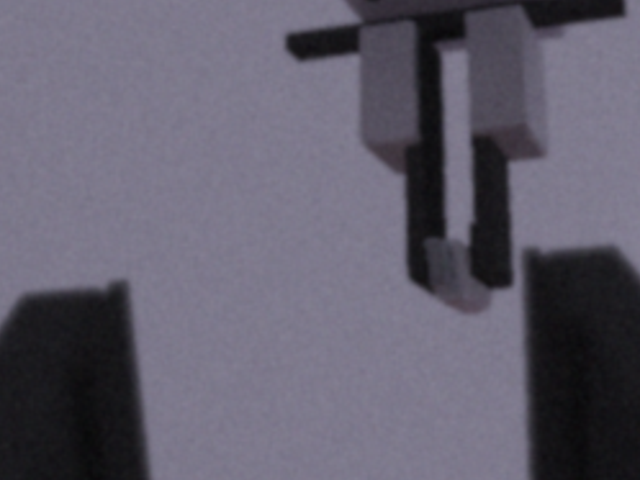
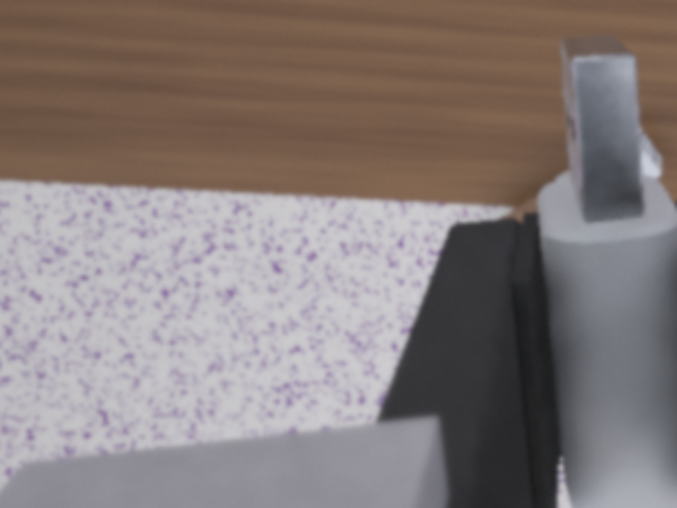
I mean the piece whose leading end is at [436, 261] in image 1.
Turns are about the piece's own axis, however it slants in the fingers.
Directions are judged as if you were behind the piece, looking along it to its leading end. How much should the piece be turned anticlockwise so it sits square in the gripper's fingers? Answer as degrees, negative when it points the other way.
+5.1
